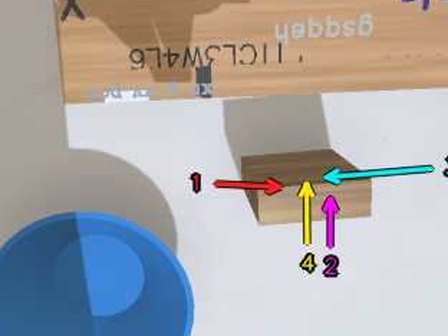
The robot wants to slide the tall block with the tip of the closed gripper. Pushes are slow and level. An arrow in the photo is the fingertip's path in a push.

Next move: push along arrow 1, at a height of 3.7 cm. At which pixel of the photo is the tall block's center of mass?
[299, 183]

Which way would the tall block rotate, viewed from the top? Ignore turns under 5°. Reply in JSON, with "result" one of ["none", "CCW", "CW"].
{"result": "none"}
